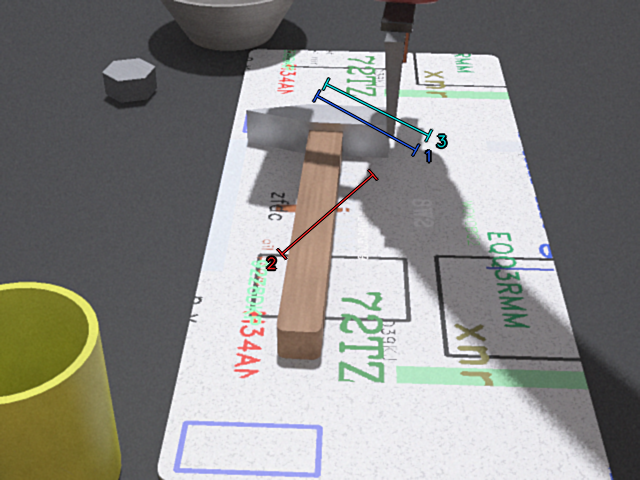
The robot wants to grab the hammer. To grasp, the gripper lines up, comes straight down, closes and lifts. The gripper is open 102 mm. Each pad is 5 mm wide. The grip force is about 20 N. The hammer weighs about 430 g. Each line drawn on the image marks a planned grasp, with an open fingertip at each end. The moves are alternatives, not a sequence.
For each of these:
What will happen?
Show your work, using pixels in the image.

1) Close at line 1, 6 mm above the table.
Open fingertips: (316, 95) and (415, 150)
Way in: clear.
The fingers overlap it by 19 mm from their tips.
They meet a corner or a slope.
That's too steep for friction to hold.
Answer: It slips out as the fingers close.

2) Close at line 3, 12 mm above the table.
Open fingertips: (325, 84) and (428, 135)
Way in: clear.
Between the pads: nothing. They close 6 mm to the side of it.
Answer: The fingers miss it, and close on air.
